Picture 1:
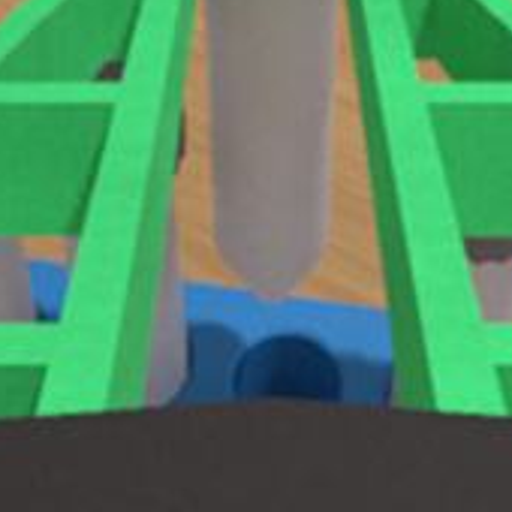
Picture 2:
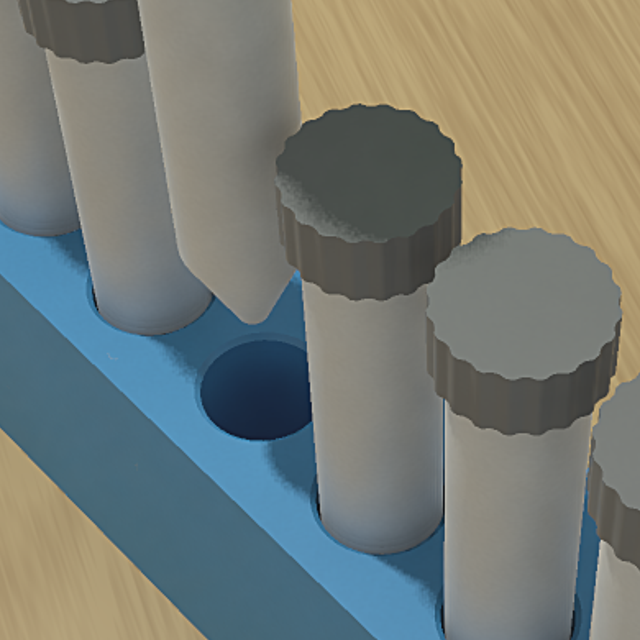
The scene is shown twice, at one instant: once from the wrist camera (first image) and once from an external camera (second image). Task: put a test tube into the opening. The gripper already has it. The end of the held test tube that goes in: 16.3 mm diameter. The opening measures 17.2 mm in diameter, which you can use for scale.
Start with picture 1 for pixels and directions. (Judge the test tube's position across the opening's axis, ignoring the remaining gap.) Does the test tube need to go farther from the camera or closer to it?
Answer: Closer to the camera, by 2.6 mm.

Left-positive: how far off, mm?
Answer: 2.5 mm

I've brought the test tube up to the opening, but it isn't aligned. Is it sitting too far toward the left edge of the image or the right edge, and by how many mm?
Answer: The left edge, 2.5 mm

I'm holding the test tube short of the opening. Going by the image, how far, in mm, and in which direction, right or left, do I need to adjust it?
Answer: 2.5 mm, right
